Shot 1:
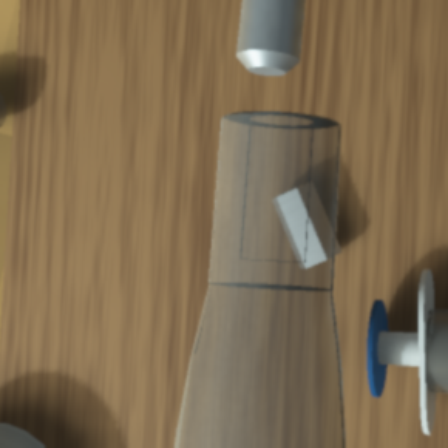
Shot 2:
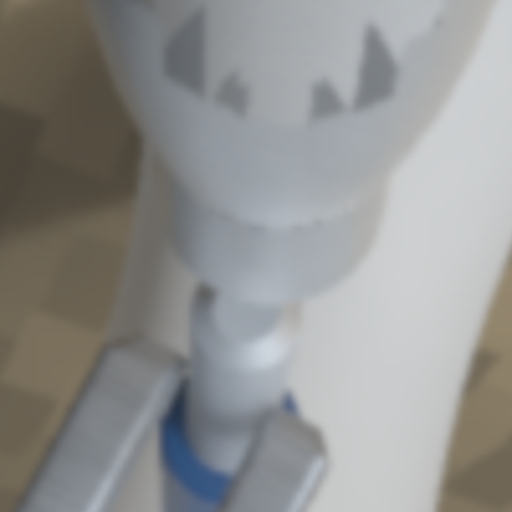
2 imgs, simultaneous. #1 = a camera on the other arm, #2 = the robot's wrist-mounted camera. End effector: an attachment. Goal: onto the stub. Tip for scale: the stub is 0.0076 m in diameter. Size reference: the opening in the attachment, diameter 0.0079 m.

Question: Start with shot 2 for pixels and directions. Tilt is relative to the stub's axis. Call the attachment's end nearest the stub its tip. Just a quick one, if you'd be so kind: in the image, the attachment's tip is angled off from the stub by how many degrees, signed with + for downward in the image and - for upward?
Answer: +2°

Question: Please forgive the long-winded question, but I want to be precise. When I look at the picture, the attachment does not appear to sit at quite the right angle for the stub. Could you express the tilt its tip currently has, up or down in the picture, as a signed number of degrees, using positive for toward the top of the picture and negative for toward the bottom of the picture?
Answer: -2°

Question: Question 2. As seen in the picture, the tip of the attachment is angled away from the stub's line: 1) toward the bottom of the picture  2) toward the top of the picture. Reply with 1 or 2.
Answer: 1

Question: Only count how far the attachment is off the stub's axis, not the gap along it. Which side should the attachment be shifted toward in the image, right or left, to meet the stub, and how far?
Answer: Left, 1.4 mm

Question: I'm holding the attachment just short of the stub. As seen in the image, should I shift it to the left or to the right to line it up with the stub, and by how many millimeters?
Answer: To the left, 1.4 mm

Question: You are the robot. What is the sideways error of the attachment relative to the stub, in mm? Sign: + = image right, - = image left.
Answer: +1.4 mm

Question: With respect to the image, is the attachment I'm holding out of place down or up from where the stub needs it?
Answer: up

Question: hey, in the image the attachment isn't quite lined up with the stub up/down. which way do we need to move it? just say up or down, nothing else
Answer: down
